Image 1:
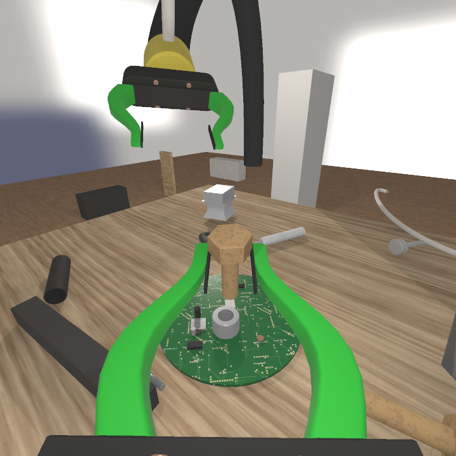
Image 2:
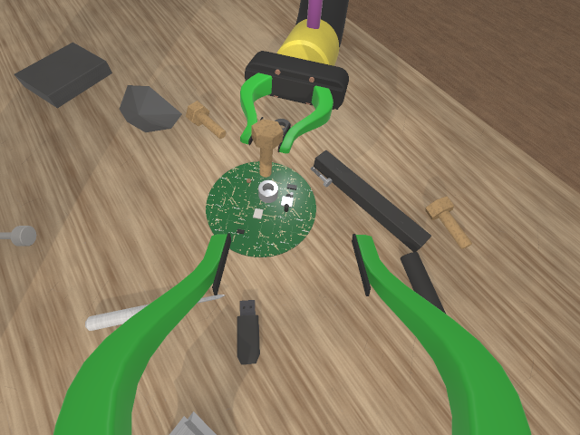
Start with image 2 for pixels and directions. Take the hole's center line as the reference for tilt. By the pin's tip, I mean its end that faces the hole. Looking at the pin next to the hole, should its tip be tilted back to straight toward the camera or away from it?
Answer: Its tip should be tilted back away from the camera.

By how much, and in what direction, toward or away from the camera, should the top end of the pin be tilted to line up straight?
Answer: 9.7° toward the camera

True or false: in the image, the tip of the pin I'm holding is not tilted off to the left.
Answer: False

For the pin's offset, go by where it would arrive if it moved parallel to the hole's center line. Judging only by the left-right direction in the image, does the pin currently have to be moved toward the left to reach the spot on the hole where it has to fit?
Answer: No

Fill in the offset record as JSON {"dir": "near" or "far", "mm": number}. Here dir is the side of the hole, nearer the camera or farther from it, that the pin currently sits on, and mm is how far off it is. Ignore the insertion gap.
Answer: {"dir": "far", "mm": 2.4}

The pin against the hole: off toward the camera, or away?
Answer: away

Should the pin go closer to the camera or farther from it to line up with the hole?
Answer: Closer
